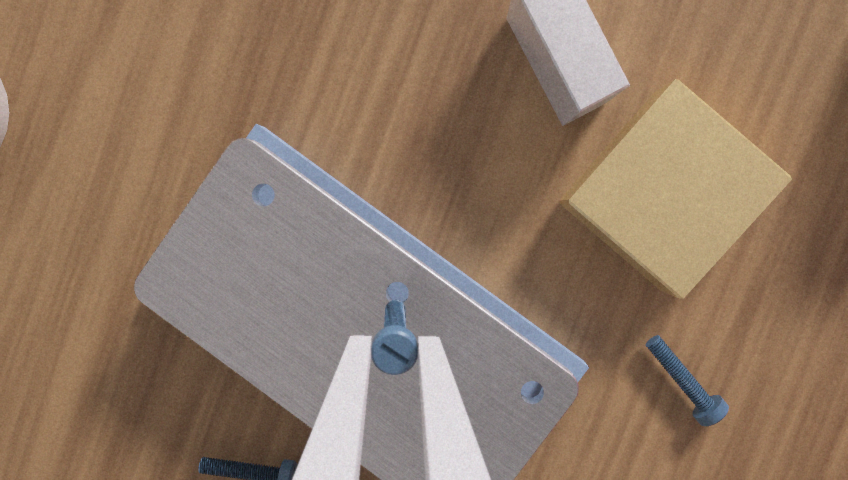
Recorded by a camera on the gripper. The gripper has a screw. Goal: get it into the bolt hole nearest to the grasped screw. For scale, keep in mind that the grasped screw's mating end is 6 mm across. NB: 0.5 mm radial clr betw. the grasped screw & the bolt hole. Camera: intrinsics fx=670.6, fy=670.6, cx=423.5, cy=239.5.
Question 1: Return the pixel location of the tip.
[395, 309]

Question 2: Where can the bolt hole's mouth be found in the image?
[397, 293]

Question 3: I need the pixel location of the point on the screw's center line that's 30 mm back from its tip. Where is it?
[394, 348]

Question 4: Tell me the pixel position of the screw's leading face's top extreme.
[395, 299]

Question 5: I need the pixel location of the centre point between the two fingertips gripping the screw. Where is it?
[394, 342]

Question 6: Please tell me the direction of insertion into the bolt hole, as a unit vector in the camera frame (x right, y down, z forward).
[0.06, -0.05, 1.00]

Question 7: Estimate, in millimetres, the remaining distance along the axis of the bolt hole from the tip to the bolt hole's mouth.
Unclear when looking along the axis: probably 8 to 29 mm. A look from the side would help.

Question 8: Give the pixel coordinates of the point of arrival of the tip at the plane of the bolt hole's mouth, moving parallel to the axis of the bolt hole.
[399, 302]

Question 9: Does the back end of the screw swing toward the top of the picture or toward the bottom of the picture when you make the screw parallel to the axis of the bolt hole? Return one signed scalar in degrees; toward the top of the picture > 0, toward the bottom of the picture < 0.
10.1

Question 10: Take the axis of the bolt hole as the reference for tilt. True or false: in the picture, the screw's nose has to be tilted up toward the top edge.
False

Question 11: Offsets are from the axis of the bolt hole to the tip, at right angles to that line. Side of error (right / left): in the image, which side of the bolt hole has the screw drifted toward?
Right

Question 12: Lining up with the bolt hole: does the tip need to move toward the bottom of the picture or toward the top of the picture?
Up

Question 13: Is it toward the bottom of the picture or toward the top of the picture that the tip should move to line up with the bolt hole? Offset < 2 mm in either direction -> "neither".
Up

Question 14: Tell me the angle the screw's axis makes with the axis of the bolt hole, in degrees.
11.4°
